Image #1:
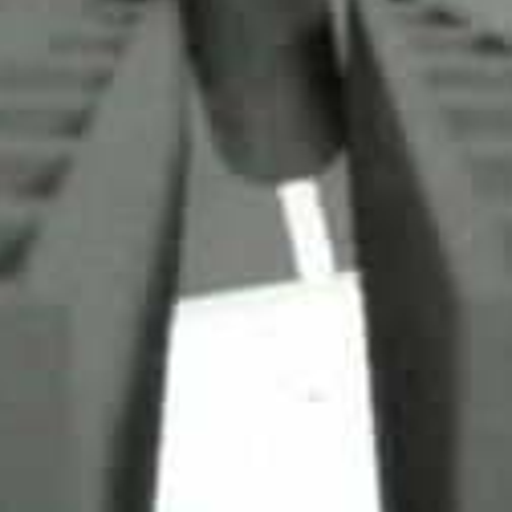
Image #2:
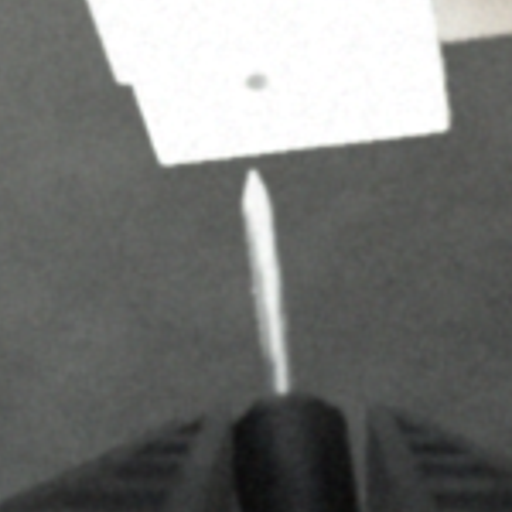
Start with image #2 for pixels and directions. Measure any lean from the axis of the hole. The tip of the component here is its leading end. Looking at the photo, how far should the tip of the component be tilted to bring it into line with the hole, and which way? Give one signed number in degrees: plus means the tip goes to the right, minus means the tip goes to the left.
8°
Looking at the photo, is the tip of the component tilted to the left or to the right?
To the left.
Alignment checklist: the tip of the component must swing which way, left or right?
right
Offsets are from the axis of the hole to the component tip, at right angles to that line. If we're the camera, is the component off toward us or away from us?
away from us
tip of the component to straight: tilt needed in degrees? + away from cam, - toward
+9°
